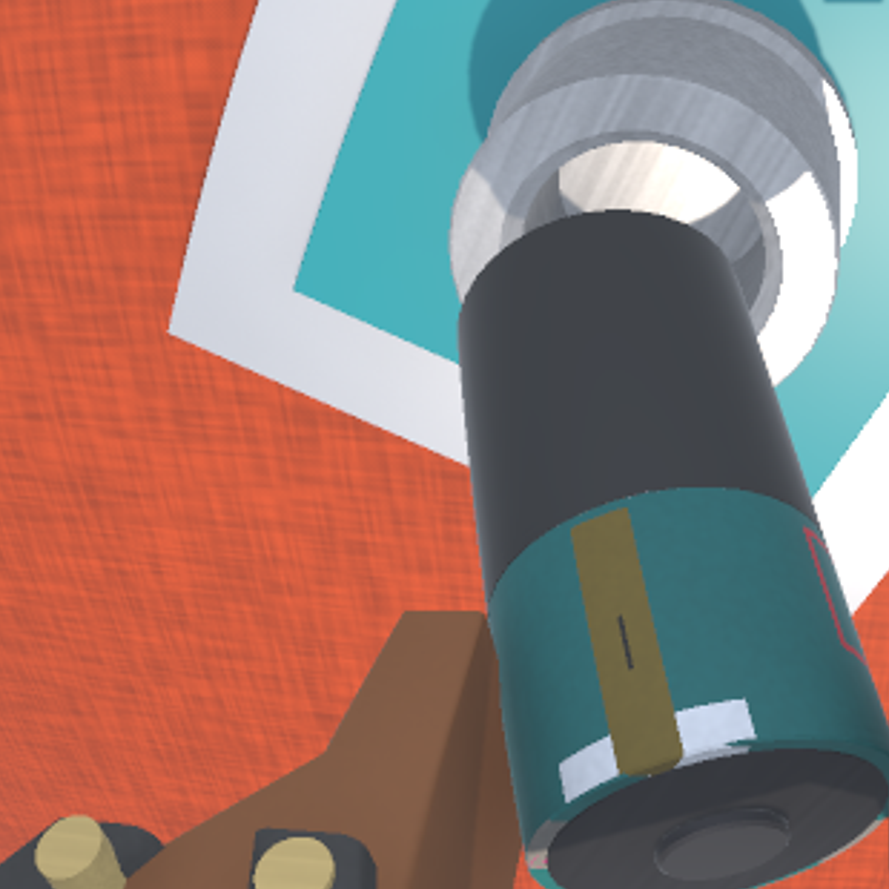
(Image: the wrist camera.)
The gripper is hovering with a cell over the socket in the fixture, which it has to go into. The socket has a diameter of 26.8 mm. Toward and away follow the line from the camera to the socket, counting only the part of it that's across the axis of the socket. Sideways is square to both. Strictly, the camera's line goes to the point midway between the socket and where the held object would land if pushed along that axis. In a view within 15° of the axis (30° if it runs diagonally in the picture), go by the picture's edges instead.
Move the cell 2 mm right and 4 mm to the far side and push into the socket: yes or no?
No. Tilt the cell's tail end 20° left and 8° to the near side, pivoting on its leading end. Then make that move, and push it straight in.
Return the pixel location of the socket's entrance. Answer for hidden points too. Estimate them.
[639, 264]
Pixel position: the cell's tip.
[600, 322]
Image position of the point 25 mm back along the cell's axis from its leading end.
[647, 540]
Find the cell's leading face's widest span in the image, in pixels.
286
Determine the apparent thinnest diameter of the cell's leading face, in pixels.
208
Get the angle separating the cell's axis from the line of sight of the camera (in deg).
43
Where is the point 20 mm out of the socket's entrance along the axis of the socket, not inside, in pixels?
[607, 362]
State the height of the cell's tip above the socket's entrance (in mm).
20
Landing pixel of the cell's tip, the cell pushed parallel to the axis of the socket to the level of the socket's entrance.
[634, 226]
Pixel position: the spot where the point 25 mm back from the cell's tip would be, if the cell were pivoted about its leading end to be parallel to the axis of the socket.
[543, 491]
